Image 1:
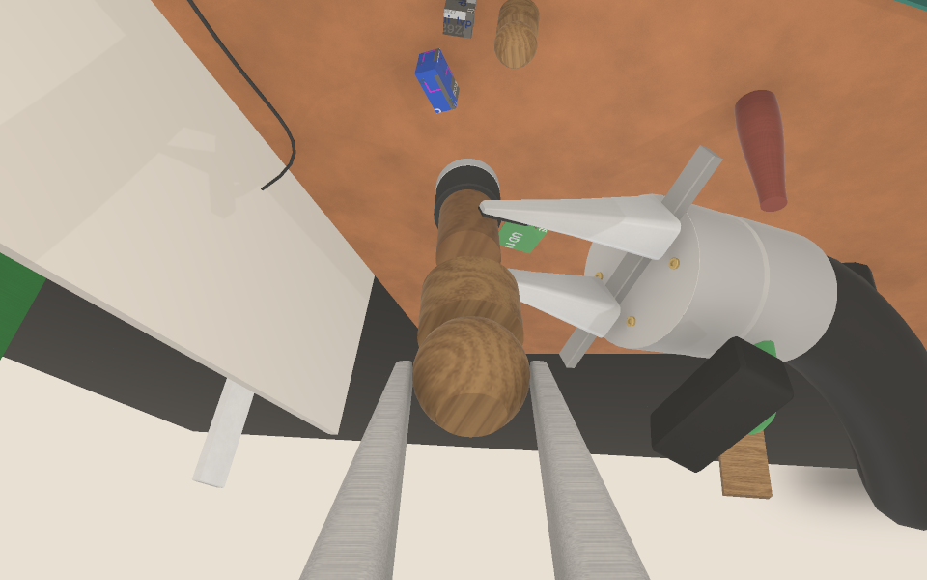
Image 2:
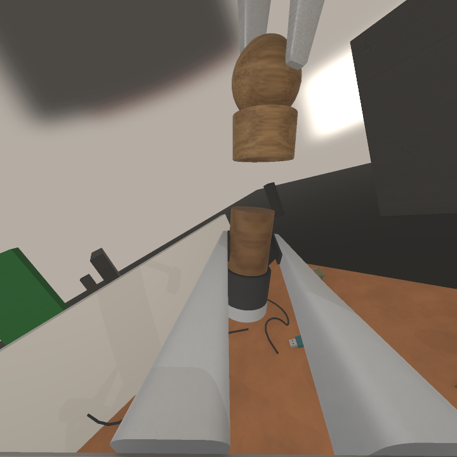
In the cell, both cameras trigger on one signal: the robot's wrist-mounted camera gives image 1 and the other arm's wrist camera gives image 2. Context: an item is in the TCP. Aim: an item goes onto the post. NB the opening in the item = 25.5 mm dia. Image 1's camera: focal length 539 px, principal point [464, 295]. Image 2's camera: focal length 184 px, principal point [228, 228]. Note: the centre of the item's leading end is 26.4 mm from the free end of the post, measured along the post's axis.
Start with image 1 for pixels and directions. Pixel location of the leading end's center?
[470, 294]
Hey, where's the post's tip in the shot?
[468, 259]
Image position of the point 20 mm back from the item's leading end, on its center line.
[470, 337]
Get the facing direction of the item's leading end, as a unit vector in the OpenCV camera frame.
[0.00, -0.65, 0.76]
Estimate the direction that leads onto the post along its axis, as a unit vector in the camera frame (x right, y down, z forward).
[0.00, -0.58, 0.82]
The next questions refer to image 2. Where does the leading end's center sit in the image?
[262, 160]
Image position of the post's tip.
[252, 209]
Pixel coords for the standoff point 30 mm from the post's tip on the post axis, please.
[258, 152]
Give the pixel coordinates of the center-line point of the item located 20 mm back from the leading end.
[264, 117]
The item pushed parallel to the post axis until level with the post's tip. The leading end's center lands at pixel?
[257, 209]
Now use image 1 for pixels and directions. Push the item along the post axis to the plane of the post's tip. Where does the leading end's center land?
[469, 253]
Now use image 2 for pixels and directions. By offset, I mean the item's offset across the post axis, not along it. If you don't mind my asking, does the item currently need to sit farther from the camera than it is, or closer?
closer
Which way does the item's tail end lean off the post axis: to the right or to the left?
Left
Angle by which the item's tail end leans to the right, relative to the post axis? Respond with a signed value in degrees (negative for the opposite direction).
-4
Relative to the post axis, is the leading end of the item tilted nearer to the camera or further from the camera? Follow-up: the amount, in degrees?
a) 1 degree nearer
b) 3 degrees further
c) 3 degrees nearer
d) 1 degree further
b
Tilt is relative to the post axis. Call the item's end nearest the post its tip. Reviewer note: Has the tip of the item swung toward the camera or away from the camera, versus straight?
The tip has swung 3° away from the camera.
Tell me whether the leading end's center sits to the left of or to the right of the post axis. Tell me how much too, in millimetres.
3 mm right
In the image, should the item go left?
Yes
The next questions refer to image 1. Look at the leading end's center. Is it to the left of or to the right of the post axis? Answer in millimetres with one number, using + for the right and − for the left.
0
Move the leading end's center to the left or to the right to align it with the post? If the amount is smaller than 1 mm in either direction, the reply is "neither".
neither
